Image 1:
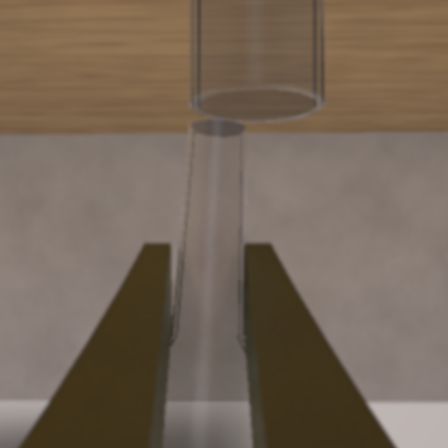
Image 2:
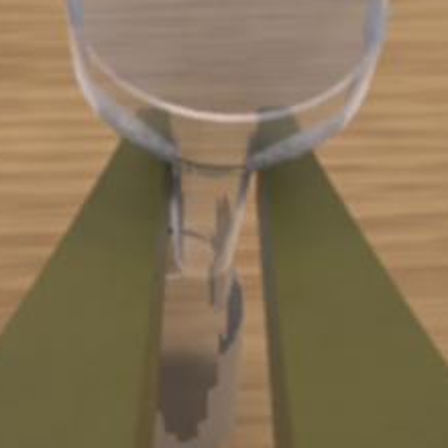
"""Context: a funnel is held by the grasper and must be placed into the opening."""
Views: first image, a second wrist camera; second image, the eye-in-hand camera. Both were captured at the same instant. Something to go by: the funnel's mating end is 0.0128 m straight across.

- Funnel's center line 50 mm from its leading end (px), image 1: (203, 408)
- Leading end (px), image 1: (218, 126)
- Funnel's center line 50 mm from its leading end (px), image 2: (218, 86)

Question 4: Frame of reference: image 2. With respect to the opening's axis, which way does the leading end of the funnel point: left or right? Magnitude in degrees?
Left, 3°
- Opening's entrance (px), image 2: (163, 219)
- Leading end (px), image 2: (203, 253)

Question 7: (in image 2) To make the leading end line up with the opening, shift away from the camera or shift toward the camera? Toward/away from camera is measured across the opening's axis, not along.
Away

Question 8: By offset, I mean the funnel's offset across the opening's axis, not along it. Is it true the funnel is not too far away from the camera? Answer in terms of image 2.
Yes
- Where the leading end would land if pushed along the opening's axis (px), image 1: (218, 91)
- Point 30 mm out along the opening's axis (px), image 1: (257, 262)
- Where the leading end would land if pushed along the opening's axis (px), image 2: (203, 268)

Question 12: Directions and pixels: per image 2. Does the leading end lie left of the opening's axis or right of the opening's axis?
Right
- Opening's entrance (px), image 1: (257, 106)
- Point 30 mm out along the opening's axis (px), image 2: (154, 132)
